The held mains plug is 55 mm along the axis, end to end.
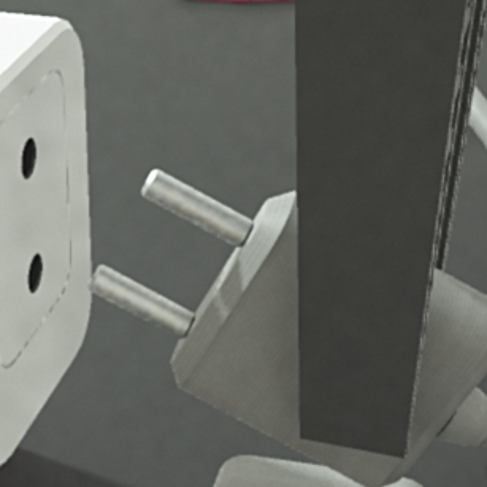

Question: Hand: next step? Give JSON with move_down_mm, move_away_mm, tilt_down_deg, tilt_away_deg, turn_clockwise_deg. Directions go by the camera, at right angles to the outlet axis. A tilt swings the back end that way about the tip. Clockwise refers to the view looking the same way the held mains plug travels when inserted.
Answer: {"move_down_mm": -0.2, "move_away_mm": -0.4, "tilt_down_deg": -21, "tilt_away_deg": -19, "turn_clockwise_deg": 2}

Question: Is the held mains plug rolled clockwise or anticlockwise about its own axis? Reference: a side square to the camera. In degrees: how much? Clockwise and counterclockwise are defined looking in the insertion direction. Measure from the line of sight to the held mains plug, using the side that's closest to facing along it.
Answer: 34 degrees anticlockwise
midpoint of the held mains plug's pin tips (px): (119, 229)
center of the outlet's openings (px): (32, 217)
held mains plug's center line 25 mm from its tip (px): (270, 310)
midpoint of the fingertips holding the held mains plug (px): (365, 404)
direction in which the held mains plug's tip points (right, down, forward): [-0.88, -0.47, -0.05]
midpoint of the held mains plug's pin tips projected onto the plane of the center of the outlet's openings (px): (33, 218)
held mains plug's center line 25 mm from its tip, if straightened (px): (288, 252)
